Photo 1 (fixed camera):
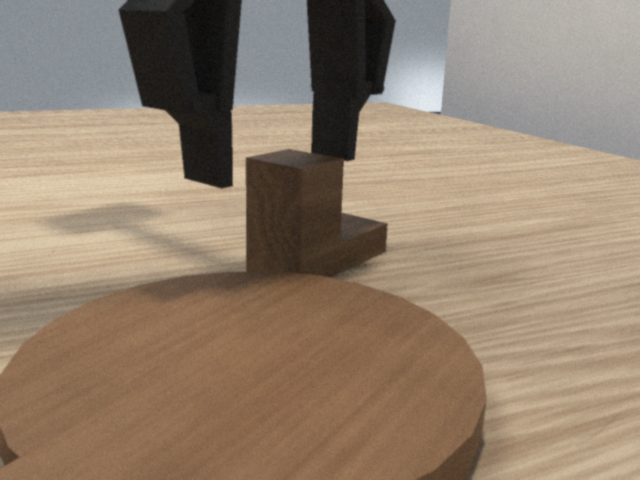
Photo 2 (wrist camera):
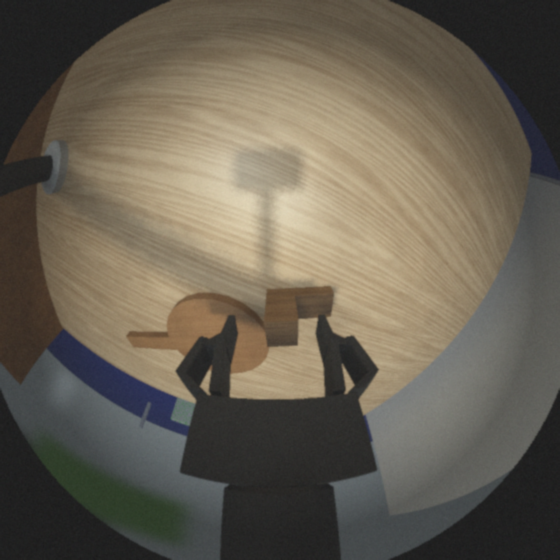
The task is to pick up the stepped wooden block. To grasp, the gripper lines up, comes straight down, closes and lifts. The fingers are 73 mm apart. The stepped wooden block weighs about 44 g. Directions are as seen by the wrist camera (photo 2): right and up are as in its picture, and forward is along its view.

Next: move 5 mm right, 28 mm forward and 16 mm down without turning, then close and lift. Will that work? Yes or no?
Yes
